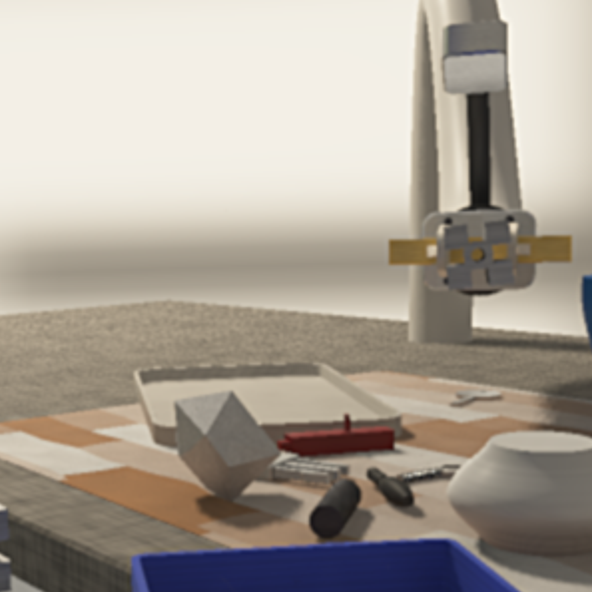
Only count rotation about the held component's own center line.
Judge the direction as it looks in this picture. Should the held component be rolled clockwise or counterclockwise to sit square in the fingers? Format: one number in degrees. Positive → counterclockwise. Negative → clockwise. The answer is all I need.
-5
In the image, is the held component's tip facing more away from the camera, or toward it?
toward
